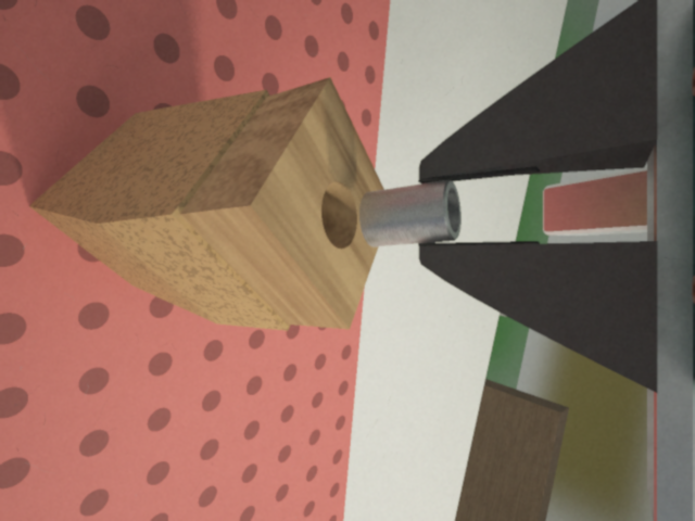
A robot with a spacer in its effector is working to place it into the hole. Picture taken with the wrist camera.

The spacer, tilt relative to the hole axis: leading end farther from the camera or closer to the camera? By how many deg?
closer, 2 degrees

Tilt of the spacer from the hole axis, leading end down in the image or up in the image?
down

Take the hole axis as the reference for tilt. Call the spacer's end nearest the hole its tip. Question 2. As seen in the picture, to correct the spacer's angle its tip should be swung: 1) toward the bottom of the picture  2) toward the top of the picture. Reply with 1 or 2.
2

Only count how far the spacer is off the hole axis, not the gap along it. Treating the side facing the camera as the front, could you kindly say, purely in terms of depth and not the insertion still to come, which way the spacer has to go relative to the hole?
Toward the front

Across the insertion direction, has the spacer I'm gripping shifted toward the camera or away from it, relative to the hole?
It has shifted away from the camera.

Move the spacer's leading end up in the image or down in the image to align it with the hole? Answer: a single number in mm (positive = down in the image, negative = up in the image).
-1.9

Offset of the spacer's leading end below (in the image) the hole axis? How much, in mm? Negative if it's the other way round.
+1.9
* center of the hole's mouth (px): (340, 215)
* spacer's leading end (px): (372, 219)
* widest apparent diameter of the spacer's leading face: 55 px
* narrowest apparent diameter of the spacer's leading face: 24 px
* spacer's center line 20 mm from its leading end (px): (441, 211)
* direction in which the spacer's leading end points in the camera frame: [-0.86, 0.06, 0.51]
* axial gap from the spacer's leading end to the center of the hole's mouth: 8.0 mm
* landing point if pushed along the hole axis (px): (348, 221)
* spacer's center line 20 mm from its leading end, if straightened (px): (441, 213)
